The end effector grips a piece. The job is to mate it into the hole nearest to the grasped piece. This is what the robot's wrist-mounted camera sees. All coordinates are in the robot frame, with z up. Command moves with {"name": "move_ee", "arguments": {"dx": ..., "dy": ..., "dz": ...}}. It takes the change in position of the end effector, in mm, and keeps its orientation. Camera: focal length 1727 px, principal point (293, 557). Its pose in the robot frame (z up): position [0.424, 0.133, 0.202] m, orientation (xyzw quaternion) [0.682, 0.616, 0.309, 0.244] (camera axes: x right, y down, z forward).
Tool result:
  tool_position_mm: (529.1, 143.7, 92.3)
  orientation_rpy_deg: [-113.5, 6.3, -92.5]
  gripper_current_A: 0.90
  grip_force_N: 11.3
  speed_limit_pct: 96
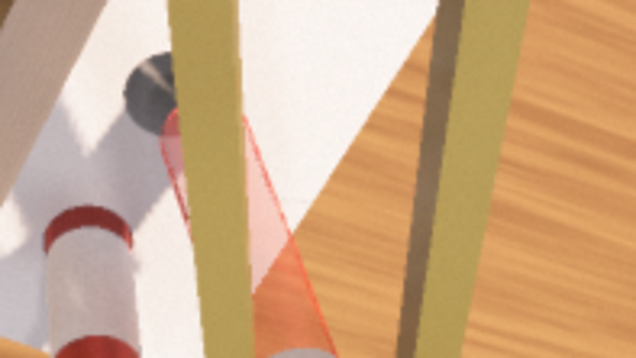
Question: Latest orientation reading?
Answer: [-113.5, 6.3, -92.5]
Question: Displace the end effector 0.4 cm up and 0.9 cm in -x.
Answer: {"name": "move_ee", "arguments": {"dx": -9.0, "dy": 0.0, "dz": 4.0}}
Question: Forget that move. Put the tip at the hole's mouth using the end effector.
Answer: {"name": "move_ee", "arguments": {"dx": -0.6, "dy": -2.7, "dz": -6.7}}
